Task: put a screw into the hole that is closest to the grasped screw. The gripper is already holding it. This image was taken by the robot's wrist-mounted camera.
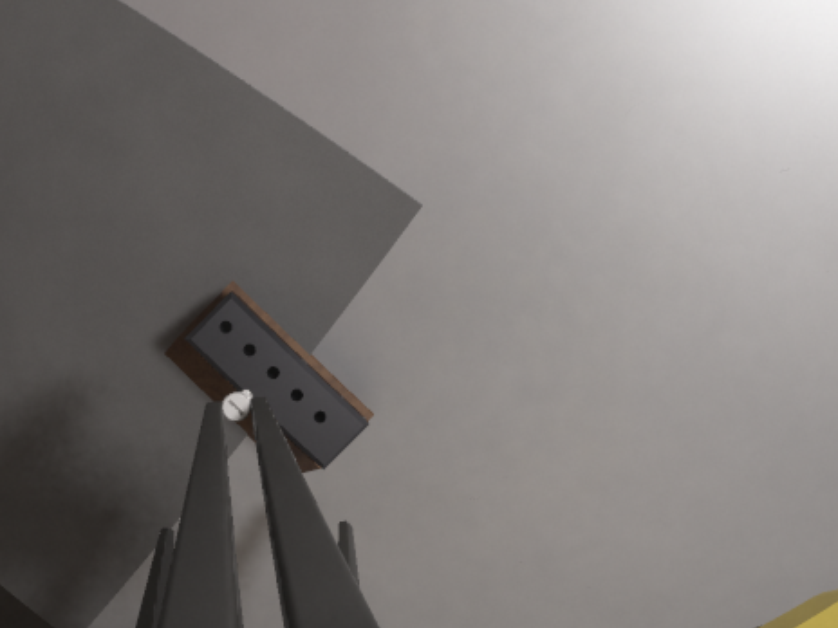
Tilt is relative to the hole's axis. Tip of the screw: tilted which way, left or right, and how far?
4° to the right
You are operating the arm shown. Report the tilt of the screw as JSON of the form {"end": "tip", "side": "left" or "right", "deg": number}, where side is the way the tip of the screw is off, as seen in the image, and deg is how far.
{"end": "tip", "side": "right", "deg": 4}
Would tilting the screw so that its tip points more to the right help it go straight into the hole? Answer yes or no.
no
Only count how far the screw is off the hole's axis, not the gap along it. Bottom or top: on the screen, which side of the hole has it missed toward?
bottom
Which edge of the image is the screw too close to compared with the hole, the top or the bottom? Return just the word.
bottom
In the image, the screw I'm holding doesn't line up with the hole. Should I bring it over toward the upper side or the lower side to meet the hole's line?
upper
